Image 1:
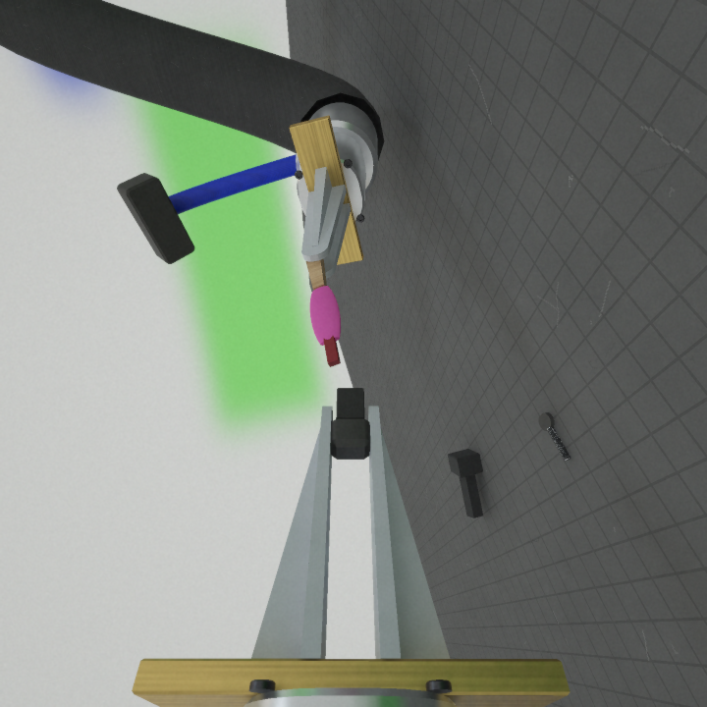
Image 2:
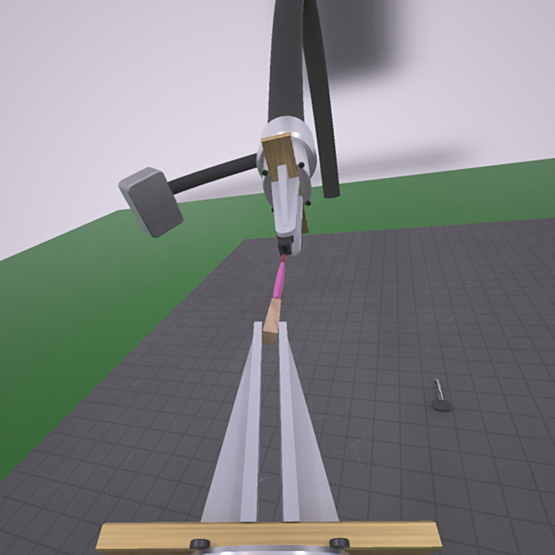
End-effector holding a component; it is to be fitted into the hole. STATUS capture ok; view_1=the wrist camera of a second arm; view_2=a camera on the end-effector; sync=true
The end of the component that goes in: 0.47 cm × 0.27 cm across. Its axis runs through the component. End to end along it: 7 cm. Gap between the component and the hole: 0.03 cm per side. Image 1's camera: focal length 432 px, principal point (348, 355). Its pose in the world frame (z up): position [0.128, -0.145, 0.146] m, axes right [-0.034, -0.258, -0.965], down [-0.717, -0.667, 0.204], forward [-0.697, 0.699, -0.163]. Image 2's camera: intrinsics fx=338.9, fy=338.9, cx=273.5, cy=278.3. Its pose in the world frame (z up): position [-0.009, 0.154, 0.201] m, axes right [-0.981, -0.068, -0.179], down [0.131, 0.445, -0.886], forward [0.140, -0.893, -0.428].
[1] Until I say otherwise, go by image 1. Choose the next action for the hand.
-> Swing the component's back end 10° to the right and 3° further from the camera, pivoting on its tip. Turn it 19° anticlockwise, as seen from its back end. Move the component 6.2 mm to the right and 0.7 mm nearer to the camera. Then slide it straight in.
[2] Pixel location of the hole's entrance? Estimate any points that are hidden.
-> (350, 395)
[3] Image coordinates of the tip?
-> (334, 363)
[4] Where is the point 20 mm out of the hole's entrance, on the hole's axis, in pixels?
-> (350, 355)
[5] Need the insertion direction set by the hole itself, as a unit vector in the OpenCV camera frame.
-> [0.00, 0.70, -0.72]
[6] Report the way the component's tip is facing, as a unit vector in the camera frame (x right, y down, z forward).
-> [0.16, 0.73, -0.67]
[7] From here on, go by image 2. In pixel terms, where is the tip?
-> (283, 257)
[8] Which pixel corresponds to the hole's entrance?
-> (284, 249)
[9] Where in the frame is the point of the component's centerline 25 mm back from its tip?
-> (279, 280)
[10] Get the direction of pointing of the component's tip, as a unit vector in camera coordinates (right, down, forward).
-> [0.11, -0.54, 0.84]
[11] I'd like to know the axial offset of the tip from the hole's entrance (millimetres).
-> 16.3 mm
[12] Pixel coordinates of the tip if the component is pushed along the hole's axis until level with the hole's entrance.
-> (283, 242)
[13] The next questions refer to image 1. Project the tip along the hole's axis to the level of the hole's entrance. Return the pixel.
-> (332, 396)
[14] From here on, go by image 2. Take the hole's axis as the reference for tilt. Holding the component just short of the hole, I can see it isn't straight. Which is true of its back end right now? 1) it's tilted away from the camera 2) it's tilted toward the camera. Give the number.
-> 2
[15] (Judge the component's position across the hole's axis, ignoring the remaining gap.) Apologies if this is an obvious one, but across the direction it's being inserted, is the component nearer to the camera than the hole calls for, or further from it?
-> nearer
